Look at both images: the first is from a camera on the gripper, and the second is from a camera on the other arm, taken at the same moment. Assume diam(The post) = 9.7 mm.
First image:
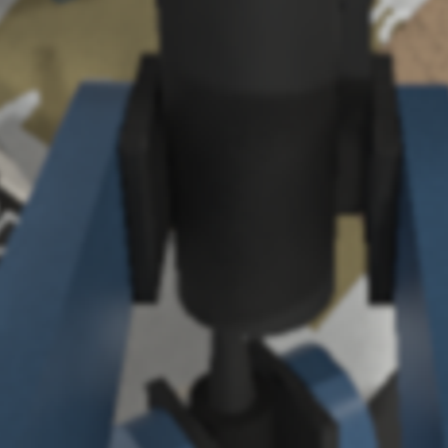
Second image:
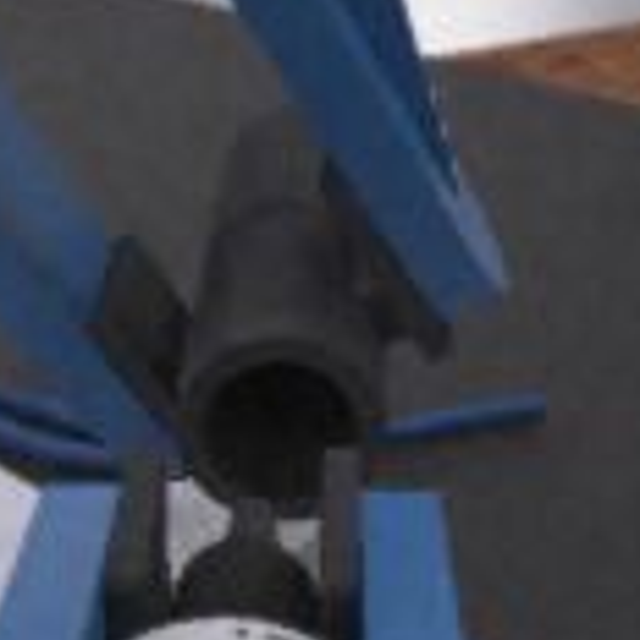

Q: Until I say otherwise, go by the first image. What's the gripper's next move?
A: Shift the grasped piece 3 mm left and 2 mm farther from the camera. Then guide it straight on.
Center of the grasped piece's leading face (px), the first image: x=256, y=287
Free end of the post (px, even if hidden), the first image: x=227, y=321
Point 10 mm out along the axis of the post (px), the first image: x=223, y=239
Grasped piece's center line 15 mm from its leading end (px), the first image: x=252, y=150
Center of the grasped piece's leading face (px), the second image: x=280, y=433
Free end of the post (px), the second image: x=253, y=515
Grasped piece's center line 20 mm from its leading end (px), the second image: x=290, y=311
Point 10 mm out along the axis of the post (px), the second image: x=261, y=443
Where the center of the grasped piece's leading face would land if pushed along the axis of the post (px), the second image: x=277, y=475
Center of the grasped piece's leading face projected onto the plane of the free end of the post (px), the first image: x=257, y=334
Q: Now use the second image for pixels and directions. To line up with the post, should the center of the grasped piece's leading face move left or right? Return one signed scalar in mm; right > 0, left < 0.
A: -1
